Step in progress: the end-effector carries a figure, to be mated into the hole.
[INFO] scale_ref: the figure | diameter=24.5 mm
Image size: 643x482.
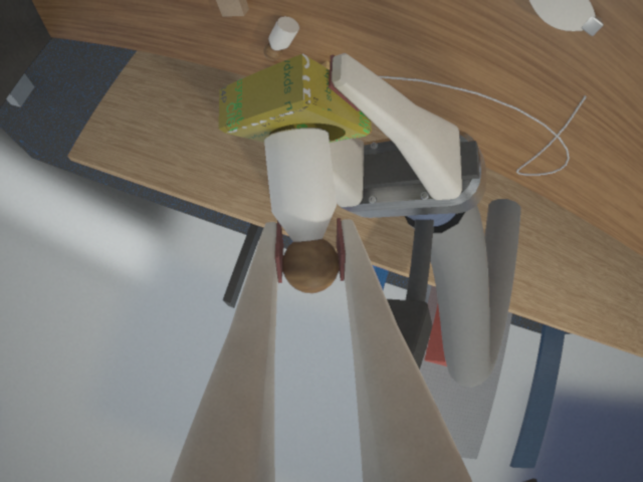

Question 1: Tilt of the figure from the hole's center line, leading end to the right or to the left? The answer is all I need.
Left
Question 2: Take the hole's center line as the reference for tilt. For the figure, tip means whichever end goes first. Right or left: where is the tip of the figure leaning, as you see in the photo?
left
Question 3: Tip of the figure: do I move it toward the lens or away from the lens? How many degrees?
Away from the lens, 2°
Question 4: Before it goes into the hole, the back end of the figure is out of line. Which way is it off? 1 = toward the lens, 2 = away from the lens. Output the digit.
2
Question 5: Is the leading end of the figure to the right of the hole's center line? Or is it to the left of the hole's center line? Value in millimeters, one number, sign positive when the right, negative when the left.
-4.4
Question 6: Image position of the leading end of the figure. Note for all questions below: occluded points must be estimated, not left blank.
[296, 136]
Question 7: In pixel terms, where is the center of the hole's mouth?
[307, 134]
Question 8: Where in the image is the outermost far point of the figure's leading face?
[296, 143]
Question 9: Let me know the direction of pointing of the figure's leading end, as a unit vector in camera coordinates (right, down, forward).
[-0.11, -0.99, -0.05]
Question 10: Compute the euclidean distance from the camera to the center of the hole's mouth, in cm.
14.2 cm
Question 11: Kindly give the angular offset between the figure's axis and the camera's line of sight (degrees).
76 degrees
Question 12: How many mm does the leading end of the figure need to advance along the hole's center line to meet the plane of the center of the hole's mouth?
1.2 mm
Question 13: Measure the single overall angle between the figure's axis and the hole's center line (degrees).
5 degrees
